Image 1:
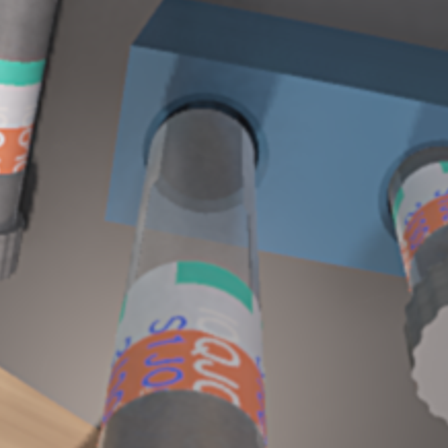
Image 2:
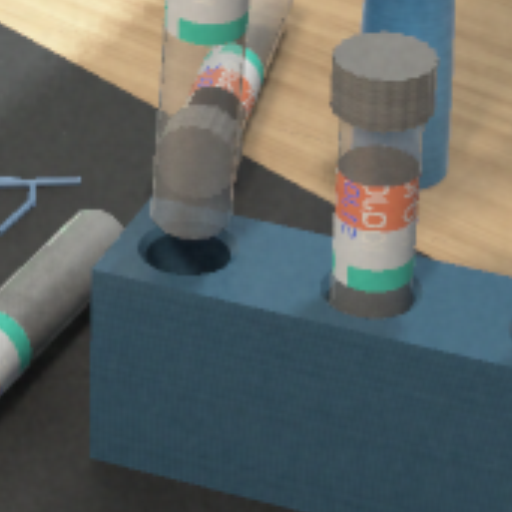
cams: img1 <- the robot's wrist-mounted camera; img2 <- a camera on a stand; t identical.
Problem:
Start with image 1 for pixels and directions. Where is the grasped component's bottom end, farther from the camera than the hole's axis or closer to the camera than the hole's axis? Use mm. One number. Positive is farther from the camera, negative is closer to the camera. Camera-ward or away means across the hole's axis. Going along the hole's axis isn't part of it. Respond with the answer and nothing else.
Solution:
-2.2

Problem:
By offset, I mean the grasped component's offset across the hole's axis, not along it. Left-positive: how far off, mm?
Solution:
0.6 mm

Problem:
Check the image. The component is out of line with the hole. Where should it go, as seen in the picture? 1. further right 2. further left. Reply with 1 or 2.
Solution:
1

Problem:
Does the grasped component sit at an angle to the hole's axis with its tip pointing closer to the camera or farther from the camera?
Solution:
closer
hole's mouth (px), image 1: (205, 154)
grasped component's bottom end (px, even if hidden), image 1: (201, 155)
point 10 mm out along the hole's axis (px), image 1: (201, 171)
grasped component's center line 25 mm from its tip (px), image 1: (197, 215)
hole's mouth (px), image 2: (188, 247)
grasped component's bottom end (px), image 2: (190, 217)
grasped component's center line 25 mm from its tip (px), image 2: (197, 135)
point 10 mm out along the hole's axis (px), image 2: (189, 213)
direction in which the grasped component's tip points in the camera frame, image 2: [-0.10, 0.88, 0.47]
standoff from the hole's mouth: 7.5 mm
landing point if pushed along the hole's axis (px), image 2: (190, 243)
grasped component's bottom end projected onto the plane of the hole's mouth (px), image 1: (205, 143)

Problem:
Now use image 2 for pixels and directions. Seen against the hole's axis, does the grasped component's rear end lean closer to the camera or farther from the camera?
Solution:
closer

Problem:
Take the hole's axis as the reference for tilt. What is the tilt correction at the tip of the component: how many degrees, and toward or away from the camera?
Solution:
5° toward the camera
